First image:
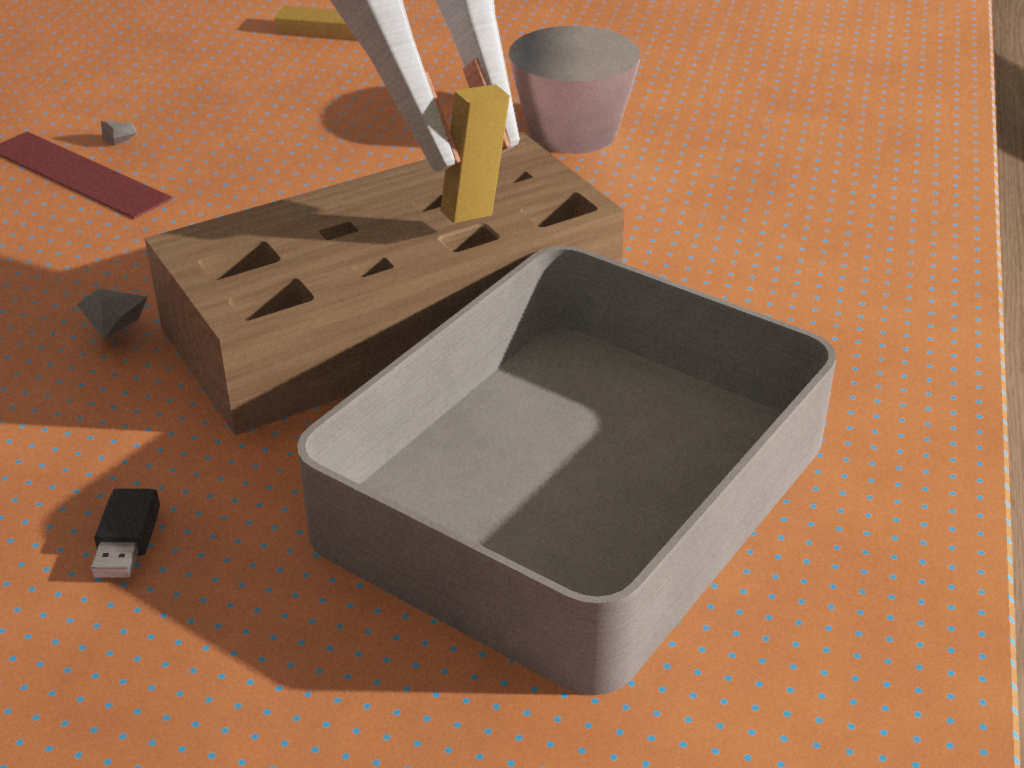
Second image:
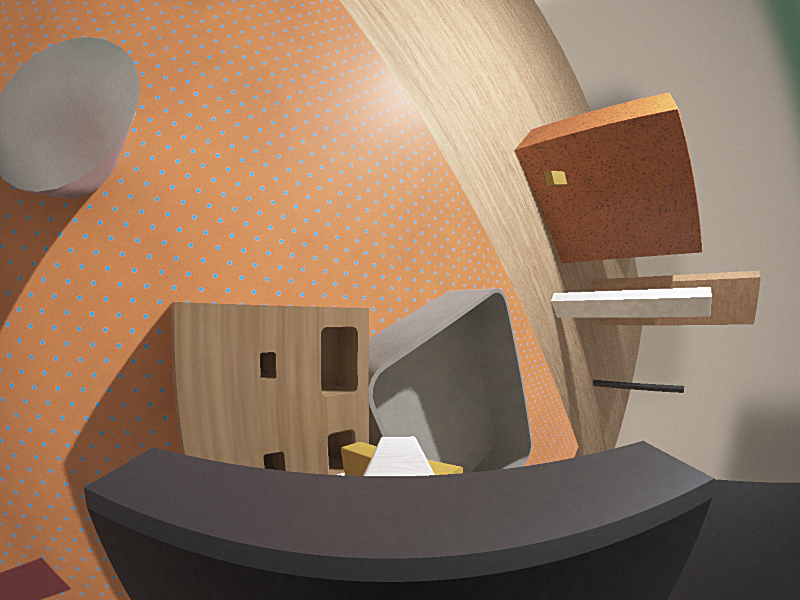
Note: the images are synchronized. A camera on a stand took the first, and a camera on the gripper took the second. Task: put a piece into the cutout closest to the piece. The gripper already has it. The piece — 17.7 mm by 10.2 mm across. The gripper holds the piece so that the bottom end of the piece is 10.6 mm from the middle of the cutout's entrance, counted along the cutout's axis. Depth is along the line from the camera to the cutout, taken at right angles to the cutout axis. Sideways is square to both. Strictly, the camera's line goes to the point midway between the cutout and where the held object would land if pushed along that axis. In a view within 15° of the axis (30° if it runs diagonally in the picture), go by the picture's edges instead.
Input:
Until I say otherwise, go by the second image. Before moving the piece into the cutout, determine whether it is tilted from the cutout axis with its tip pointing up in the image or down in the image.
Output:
down
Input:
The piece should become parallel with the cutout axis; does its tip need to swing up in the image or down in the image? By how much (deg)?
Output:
8° up
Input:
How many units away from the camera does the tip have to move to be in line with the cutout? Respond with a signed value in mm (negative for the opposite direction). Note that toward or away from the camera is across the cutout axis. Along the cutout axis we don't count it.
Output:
0.4
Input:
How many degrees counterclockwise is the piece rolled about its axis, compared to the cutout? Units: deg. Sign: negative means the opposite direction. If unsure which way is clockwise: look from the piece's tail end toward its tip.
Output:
2
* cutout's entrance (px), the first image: (468, 237)
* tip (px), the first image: (466, 212)
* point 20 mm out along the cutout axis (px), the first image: (467, 191)
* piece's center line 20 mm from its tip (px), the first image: (472, 165)
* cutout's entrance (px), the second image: (341, 454)
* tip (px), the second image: (354, 464)
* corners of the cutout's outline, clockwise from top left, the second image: (328, 435), (353, 430), (354, 470), (330, 477)
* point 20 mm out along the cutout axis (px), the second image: (369, 472)
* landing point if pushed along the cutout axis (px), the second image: (340, 455)
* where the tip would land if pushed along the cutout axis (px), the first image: (466, 236)
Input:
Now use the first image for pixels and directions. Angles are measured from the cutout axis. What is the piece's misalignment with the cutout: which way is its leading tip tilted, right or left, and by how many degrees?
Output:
Left, 8 degrees
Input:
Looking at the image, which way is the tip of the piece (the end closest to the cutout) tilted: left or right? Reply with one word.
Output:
left
